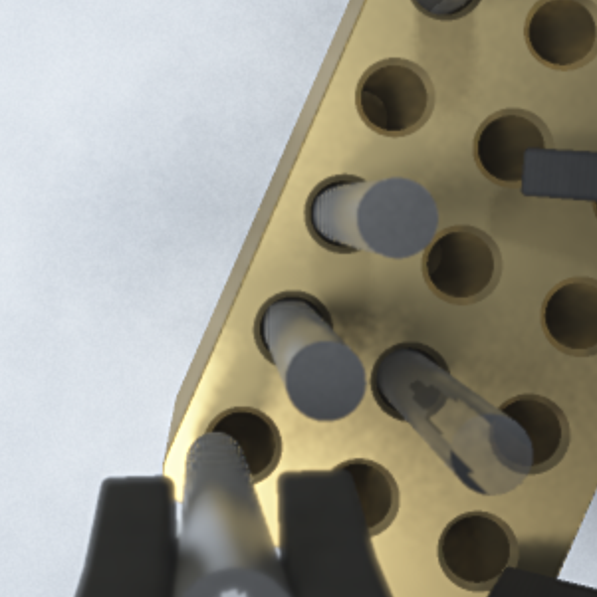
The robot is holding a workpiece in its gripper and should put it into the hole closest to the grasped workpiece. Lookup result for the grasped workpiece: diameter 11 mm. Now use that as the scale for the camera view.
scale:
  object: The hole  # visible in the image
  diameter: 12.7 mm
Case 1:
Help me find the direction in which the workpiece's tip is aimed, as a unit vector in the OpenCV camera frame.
[0.03, 0.12, 0.99]

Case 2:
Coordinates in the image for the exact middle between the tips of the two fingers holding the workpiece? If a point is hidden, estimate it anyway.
[228, 547]

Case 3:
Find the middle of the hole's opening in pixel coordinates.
[242, 446]

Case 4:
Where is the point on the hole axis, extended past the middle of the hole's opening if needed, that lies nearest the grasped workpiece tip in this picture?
[243, 456]

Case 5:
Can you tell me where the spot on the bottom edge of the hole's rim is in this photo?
[242, 479]

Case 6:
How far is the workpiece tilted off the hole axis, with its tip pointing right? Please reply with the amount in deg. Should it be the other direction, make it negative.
-1

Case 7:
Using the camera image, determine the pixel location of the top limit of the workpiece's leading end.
[214, 434]

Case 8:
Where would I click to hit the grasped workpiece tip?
[214, 462]

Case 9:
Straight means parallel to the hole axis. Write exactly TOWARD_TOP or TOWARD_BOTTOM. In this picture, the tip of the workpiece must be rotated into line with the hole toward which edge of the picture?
TOWARD_TOP

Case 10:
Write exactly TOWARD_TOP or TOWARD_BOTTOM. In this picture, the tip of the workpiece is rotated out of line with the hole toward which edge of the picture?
TOWARD_BOTTOM

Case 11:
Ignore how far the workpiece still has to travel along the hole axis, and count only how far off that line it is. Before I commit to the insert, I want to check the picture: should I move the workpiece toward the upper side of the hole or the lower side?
Move it toward the upper side in the picture.

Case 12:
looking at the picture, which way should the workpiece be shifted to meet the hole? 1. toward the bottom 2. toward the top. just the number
2
